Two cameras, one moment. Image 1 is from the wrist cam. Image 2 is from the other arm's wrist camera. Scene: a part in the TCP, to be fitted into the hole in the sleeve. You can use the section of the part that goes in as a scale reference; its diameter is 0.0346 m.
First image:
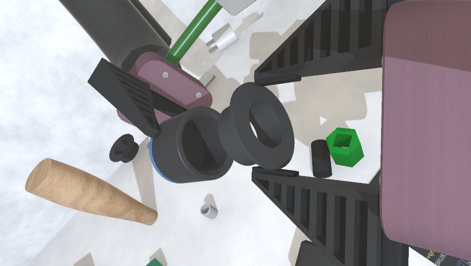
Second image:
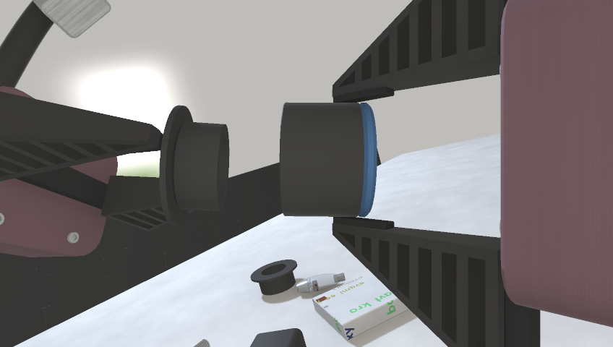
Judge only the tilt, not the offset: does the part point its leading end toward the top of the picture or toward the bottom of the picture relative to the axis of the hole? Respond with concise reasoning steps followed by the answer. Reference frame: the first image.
Leading end at (242, 135)
10 mm back along its center line: (255, 129)
If it were straight, that would be at (255, 131)
The difference has a component of 2.5 px toward the top of the picture
At about 1.9 px/mm, that's 2.5 / 1.9 = 1.3 mm
Its tail end leans asin(1.3 / 10) = 7° that way, so its leading end points toward the bottom of the picture
Final answer: down
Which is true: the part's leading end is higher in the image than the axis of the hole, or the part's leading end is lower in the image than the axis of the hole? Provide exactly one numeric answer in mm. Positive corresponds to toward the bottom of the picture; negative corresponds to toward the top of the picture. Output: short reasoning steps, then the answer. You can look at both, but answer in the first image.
Leading end at (242, 135), hole at (209, 142)
Gap along the axis ≈ 24.5 mm
Pushed straight in, it lands at (213, 142)
Its miss has a component of 1.3 px toward the bottom of the picture
Scale that way ≈ 1.64 px/mm
Offset = 1.3 / 1.64 = 0.8 mm
Final answer: +0.8
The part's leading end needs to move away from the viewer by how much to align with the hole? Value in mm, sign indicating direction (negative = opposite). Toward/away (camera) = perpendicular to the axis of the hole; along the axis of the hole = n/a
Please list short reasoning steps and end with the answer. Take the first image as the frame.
The first image: leading end at (242, 135), hole at (209, 142)
The second image: leading end at (223, 167), hole at (285, 159)
Let g be the gap along the axis, d the offset away from the first image's camera, and s the offset downward in the first image
s ≈ 0.8 mm
In the first image it looks 18.5 mm out along the axis: 0.65 g + 0.76 d = 18.5
In the second image it looks 24.5 mm out along the axis: 1.0 g + 0.05 d - 0.07 s = 24.5
Solving: g = 24.4 mm, d = 3.5 mm
Final answer: -3.5
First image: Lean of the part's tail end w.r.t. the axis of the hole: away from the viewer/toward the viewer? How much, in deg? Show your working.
If it were straight, the part would be seen about 47° from end-on
It's seen about 50° from end-on
Its tail end leans 50 - 47 = 3° away from the viewer, so its leading end points toward the viewer
Final answer: away, 3°
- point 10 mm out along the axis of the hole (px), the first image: (219, 139)
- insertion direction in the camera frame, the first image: [-0.70, 0.19, 0.69]
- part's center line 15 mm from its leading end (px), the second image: (185, 165)
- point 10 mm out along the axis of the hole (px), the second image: (260, 159)
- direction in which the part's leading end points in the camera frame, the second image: [0.99, 0.05, 0.11]
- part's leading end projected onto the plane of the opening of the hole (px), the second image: (284, 168)
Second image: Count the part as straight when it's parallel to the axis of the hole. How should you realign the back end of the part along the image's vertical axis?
Tilt it down
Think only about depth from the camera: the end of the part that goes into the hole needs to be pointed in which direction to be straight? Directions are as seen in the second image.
Toward the camera
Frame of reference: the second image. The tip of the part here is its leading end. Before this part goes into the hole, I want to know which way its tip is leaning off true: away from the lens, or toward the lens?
Away from the lens
